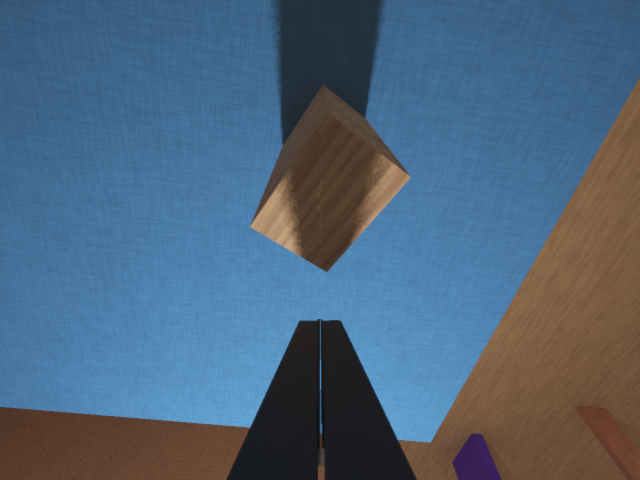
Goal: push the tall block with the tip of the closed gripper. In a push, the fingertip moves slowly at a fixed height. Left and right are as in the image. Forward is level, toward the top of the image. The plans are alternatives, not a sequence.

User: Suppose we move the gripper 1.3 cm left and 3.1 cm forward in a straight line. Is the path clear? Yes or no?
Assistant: Yes

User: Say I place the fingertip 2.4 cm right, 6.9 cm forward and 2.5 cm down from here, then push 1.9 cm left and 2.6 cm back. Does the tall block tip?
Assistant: Yes

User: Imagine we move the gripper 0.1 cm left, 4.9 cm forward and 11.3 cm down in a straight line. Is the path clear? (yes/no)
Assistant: no

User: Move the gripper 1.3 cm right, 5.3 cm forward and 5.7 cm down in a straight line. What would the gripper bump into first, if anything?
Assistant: The tall block

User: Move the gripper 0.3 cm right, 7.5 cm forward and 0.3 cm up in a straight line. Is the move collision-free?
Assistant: Yes.
